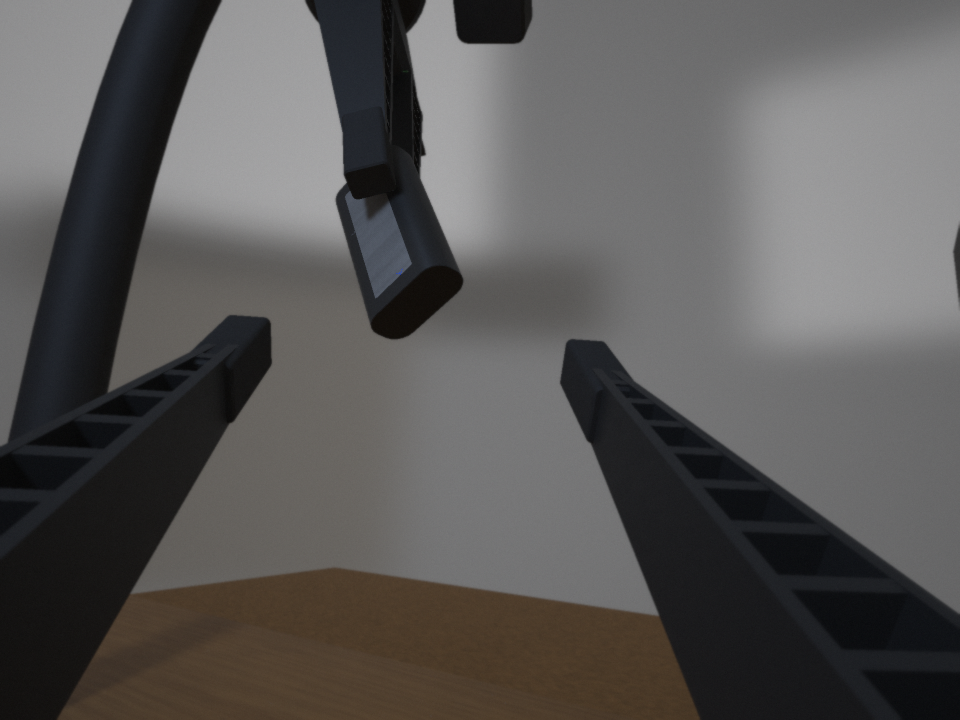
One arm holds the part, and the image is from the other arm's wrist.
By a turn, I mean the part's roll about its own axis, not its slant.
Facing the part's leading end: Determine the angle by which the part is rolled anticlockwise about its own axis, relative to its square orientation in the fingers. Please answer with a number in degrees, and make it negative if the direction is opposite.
31.8

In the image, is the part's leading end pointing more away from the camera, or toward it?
toward

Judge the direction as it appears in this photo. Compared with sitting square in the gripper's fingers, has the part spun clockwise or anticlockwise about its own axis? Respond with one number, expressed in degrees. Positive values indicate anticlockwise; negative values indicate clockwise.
31.8

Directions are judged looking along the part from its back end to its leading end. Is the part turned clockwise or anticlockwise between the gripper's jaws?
clockwise
